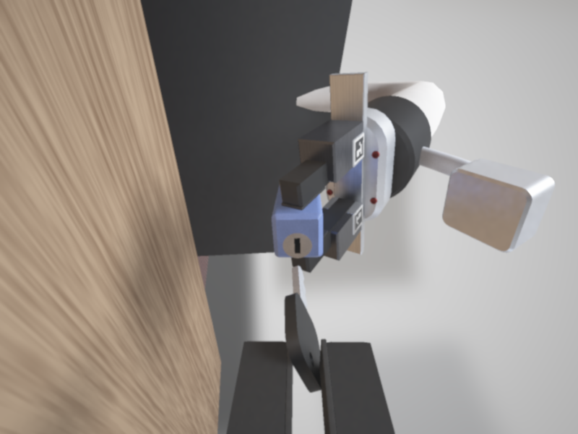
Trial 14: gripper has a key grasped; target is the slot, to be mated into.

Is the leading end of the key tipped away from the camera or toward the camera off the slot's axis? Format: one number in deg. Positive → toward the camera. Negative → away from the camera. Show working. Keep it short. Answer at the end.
Leading end at (298, 269)
30 mm back along its center line: (302, 326)
If it were straight, that would be at (296, 325)
The difference has a component of 1.5 px away from the camera
At about 2.18 px/mm, that's 1.5 / 2.18 = 0.7 mm
Its back end leans asin(0.7 / 30) = 1° that way, so its leading end points toward the camera
Answer: +1
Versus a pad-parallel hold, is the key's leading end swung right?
No
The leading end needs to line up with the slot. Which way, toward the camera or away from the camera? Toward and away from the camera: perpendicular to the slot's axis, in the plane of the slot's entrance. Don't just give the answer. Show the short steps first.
Leading end at (298, 269), slot at (297, 245)
Gap along the axis ≈ 22.5 mm
Pushed straight in, it lands at (299, 242)
Its miss has a component of 3.7 px toward the camera
Scale that way ≈ 1.71 px/mm
Offset = 3.7 / 1.71 = 2.2 mm
Answer: Away
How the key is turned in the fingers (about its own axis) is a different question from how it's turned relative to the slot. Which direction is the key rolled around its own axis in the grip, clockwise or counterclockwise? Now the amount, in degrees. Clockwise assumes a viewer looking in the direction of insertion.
Counterclockwise, 21°
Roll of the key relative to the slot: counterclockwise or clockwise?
Counterclockwise
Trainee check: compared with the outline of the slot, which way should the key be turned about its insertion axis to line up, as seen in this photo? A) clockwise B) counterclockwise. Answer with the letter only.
A
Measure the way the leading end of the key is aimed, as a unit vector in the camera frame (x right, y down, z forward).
[-0.04, -0.46, 0.89]
